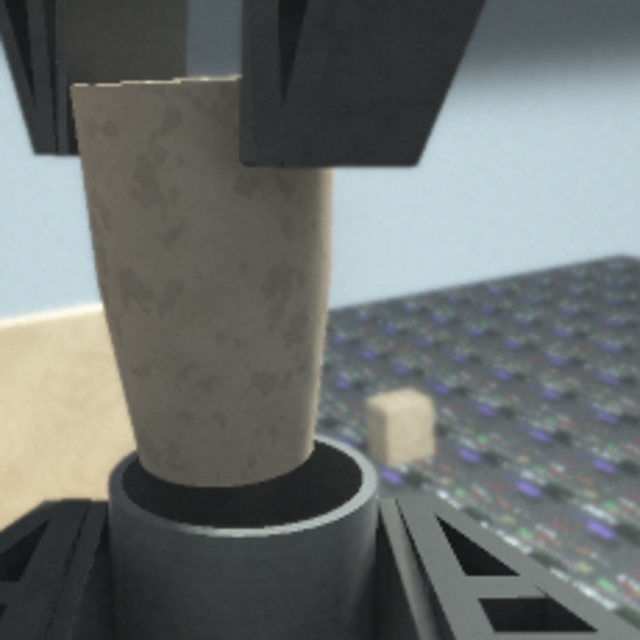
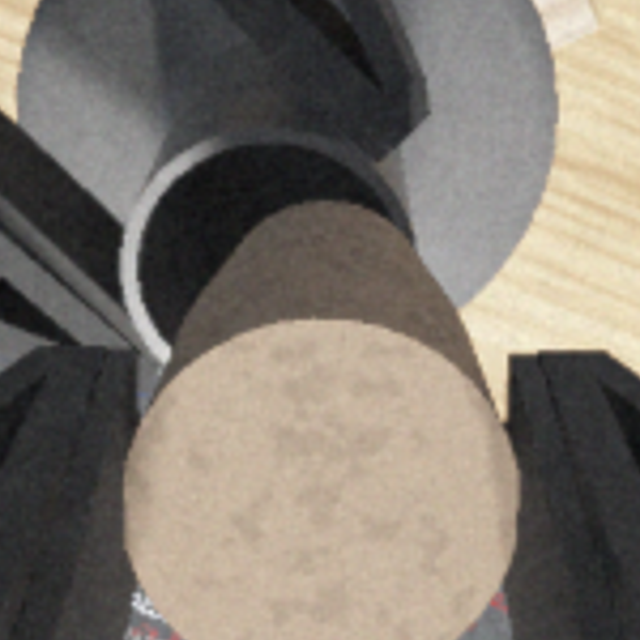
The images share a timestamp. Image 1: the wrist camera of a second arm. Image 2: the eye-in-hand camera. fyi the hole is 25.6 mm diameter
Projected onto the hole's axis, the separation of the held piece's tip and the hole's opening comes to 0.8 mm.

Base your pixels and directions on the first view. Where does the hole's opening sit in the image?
(242, 473)

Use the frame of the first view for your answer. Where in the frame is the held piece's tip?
(226, 447)

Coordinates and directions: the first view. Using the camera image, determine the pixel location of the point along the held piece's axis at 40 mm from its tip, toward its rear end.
(203, 82)

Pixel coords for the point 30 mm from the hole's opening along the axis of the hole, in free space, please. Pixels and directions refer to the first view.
(239, 190)

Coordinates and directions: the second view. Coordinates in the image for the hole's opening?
(270, 270)

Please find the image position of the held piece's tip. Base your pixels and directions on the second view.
(325, 299)

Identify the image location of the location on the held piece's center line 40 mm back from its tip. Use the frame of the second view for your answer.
(321, 506)

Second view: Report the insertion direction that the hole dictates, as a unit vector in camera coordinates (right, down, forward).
[-0.02, -0.24, 0.97]

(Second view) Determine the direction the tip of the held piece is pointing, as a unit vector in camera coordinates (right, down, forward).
[-0.02, -0.18, 0.98]

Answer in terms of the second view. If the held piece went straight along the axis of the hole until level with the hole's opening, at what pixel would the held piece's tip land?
(326, 296)

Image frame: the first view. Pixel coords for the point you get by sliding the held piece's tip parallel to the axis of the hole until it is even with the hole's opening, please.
(226, 453)

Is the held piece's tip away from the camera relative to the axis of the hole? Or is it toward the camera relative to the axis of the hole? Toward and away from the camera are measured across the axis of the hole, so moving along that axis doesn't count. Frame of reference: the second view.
Away

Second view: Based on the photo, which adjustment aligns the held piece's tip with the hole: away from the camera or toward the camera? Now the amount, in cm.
Toward, 0.24 cm

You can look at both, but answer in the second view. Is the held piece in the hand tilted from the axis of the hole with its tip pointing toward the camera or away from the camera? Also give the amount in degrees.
Away, 4°

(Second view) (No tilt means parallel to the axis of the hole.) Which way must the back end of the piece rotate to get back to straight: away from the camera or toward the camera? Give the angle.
Away from the camera, 4°

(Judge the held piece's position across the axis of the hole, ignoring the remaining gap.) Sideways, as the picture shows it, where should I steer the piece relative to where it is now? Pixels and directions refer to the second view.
Further left

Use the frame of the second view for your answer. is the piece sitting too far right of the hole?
yes

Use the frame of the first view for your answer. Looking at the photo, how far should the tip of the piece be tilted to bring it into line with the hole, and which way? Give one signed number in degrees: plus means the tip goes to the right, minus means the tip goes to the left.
-2°
